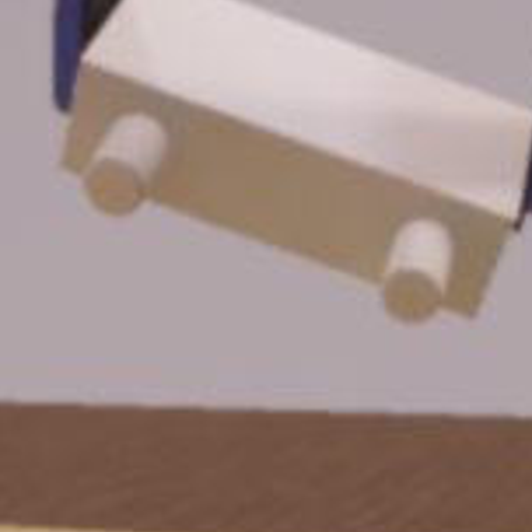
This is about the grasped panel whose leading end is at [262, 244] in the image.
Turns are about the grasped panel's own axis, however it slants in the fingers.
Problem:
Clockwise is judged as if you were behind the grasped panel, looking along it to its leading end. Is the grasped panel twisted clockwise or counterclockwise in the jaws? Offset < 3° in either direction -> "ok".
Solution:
counterclockwise

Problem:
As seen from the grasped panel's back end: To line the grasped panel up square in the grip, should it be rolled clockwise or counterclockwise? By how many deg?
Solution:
clockwise, 9°

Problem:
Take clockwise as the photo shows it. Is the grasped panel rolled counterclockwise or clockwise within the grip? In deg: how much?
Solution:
clockwise, 9°
